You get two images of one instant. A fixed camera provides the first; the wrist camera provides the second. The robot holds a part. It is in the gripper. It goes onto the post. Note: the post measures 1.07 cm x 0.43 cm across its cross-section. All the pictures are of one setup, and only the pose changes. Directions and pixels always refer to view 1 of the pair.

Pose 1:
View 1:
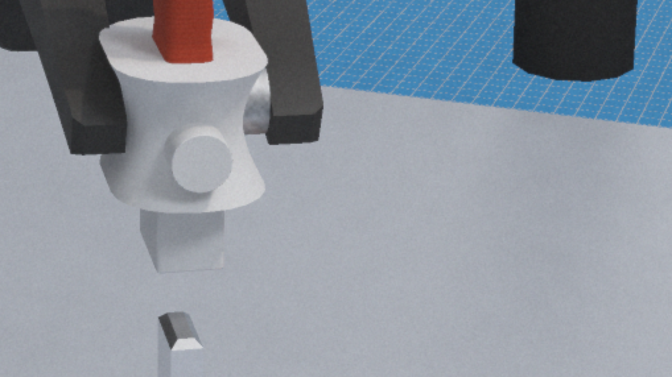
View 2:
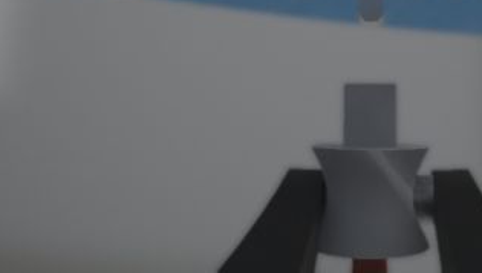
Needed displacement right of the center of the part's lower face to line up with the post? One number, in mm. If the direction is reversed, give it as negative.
0.0

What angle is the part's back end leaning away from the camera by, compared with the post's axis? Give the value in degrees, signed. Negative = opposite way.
0

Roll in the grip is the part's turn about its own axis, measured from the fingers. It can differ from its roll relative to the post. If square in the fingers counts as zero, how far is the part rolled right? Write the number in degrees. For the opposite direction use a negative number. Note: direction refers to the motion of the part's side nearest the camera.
0

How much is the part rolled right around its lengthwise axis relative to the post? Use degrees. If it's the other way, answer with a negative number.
0

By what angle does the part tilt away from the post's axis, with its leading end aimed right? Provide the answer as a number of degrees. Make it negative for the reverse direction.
0

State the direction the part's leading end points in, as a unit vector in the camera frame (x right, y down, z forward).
[-0.04, 0.94, 0.33]

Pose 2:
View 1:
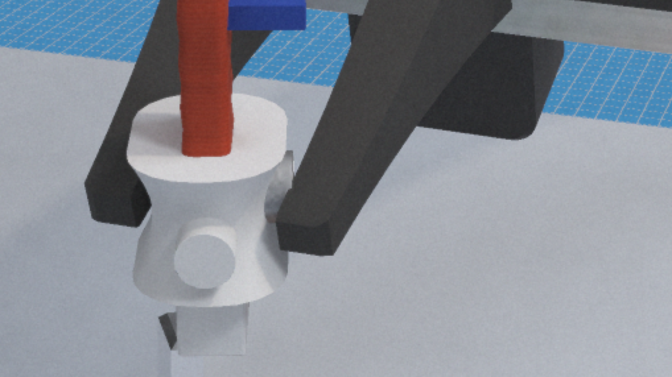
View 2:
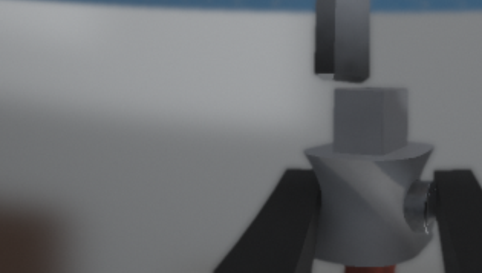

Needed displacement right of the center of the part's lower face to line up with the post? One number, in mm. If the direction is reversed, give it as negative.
-4.5

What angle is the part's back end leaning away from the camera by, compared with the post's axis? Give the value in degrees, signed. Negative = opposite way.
-4

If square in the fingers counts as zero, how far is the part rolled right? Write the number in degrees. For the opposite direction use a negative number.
+19

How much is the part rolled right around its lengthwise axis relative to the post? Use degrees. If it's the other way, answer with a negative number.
-13

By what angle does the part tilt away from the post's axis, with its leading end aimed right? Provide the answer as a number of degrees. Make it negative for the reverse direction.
+2

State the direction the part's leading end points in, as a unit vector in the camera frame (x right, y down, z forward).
[-0.01, 0.92, 0.40]
